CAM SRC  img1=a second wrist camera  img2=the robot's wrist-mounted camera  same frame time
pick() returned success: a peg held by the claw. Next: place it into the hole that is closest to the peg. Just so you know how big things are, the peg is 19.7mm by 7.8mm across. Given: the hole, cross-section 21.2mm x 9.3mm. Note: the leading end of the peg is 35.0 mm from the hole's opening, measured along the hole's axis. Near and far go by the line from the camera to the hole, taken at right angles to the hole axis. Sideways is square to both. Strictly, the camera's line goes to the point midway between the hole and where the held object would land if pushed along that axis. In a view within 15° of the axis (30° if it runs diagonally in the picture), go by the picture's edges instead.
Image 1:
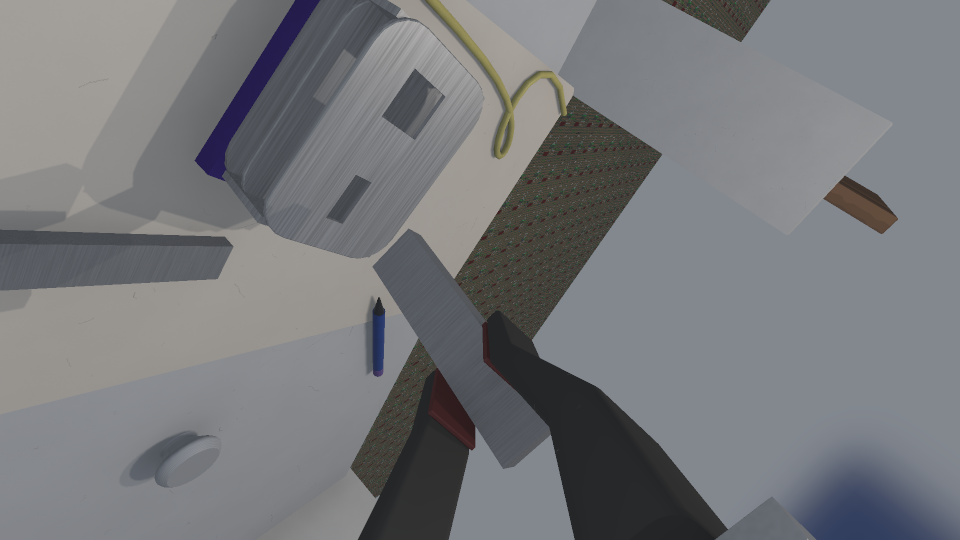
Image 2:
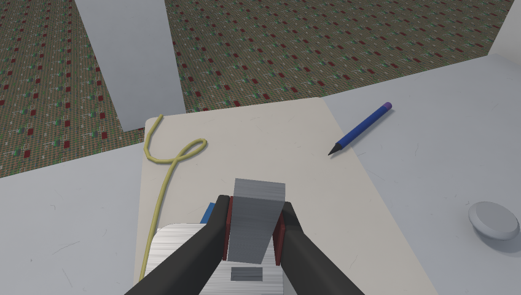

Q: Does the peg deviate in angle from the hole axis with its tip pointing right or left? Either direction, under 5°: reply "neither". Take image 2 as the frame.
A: Left
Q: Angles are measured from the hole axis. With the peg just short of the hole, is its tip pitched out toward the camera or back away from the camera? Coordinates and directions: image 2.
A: Back away from the camera
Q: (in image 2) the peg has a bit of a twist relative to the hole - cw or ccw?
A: cw
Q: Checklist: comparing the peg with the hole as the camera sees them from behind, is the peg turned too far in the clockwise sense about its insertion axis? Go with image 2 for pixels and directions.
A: Yes
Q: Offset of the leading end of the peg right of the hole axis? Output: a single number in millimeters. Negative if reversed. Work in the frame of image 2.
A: 0.2
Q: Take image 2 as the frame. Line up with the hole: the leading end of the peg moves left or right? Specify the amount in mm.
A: 0.2 mm left
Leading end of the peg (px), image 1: (396, 250)
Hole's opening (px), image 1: (349, 200)
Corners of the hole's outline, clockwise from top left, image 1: (355, 174), (371, 182), (342, 223), (325, 217)
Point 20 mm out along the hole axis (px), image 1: (375, 227)
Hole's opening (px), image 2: (246, 274)
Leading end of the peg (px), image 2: (244, 256)
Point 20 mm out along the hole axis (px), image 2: (245, 264)
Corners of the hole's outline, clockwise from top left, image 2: (231, 266), (262, 267), (262, 281), (230, 280)
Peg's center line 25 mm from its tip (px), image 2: (248, 241)
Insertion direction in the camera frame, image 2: [0.02, 0.60, 0.80]
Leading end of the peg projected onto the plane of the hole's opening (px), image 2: (247, 274)
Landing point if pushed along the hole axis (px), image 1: (348, 200)
